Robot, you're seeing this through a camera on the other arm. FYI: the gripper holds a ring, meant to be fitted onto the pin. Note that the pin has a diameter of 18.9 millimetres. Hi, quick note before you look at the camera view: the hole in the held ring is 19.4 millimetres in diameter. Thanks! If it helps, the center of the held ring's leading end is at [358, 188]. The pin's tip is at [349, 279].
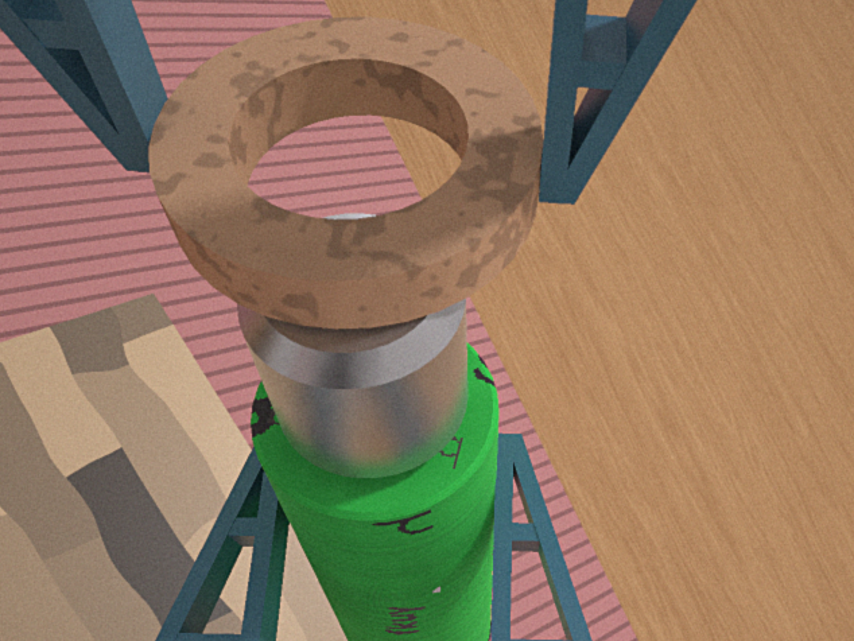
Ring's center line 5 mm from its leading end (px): [351, 141]
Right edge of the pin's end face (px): [439, 265]
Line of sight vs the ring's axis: 48°
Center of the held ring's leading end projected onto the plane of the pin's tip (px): [359, 189]
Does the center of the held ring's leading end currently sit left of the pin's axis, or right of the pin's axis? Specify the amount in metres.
Right, 0.0022 m
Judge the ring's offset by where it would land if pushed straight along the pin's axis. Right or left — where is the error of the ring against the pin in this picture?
Right
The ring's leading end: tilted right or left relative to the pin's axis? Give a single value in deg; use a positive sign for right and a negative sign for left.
0
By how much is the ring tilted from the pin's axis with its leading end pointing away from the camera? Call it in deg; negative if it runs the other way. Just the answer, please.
0
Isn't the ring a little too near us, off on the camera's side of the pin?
No
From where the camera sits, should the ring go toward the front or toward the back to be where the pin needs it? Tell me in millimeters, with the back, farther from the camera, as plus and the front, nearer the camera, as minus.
-10.1 mm
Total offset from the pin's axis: 0.0103 m
